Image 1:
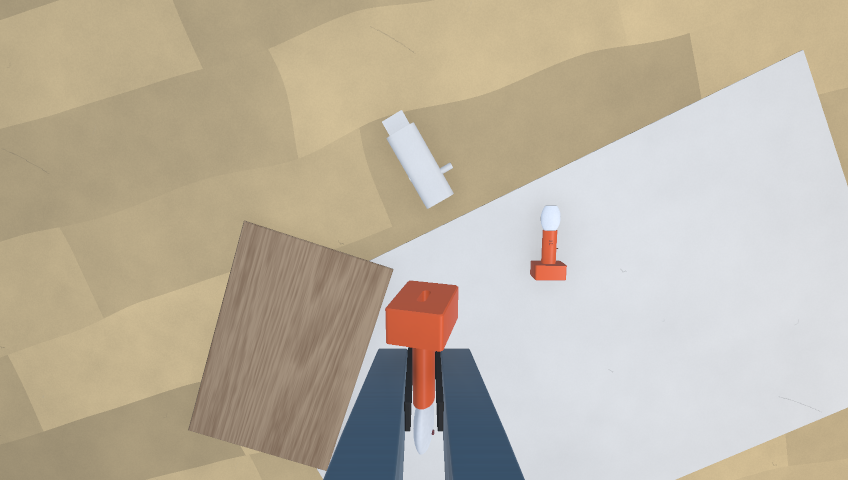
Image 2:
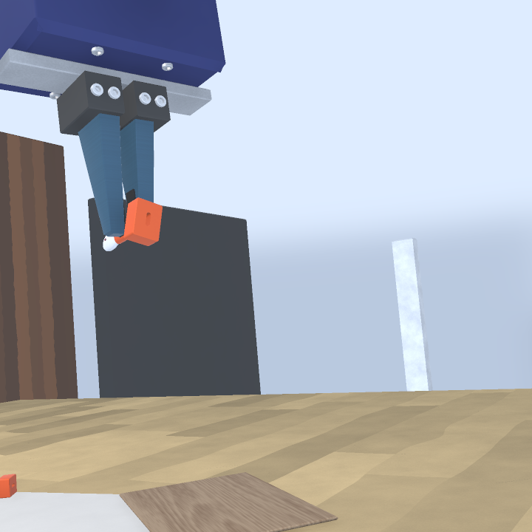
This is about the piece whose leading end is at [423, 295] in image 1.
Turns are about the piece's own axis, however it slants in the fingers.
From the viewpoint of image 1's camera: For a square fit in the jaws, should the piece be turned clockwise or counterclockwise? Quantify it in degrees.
Counterclockwise, 15 degrees
